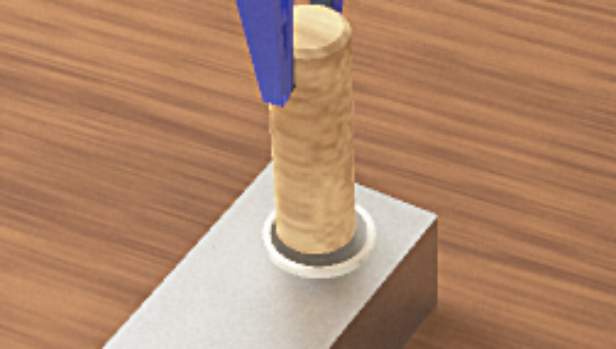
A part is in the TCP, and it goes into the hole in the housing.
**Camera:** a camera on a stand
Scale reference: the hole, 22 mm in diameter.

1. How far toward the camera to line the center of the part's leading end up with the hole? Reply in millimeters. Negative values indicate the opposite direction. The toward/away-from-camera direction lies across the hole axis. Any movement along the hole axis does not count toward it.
-2
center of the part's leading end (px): [315, 230]
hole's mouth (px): [318, 232]
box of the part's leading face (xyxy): [282, 208, 348, 253]
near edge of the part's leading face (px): [316, 253]
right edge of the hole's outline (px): [368, 230]
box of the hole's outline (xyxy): [269, 198, 367, 266]
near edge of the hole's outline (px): [320, 266]
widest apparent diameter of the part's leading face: 66 px
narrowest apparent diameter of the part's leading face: 46 px
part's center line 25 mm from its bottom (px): [312, 147]
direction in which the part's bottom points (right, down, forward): [0.12, 0.76, 0.63]
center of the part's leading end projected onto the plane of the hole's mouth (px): [316, 238]
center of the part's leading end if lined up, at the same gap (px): [318, 224]
